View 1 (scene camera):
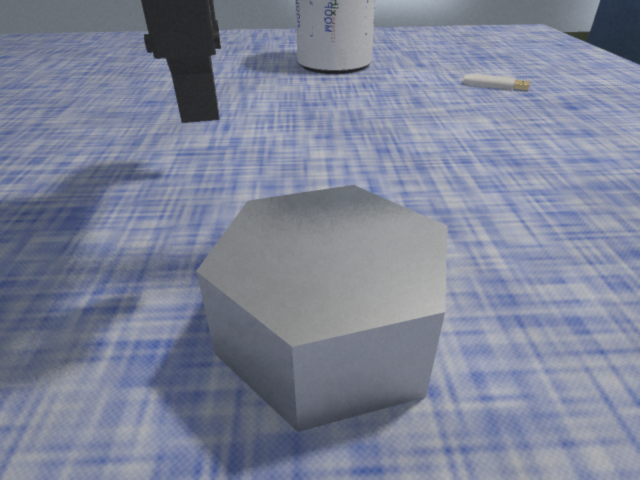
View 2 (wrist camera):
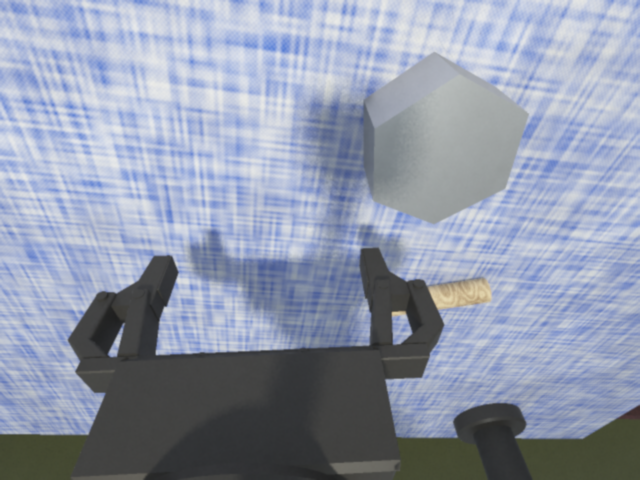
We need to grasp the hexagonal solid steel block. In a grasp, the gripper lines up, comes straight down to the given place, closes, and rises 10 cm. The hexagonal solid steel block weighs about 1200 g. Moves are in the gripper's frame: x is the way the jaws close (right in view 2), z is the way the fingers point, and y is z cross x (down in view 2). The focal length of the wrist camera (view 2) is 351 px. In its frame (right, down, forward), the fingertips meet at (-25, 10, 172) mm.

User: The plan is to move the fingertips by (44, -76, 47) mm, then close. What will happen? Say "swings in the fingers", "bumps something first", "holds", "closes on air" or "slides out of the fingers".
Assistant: bumps something first

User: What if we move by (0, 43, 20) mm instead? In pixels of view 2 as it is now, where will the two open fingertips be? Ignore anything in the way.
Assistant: (204, 289) and (351, 284)

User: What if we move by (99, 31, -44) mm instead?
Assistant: (387, 372) and (580, 363)

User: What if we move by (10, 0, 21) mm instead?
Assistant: (205, 234) and (373, 228)

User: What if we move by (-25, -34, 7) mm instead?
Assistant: (100, 199) and (306, 193)

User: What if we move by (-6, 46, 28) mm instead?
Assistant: (198, 284) and (340, 278)

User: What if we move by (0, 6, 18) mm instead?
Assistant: (187, 248) and (354, 242)

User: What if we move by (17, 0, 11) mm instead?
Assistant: (215, 247) and (389, 240)
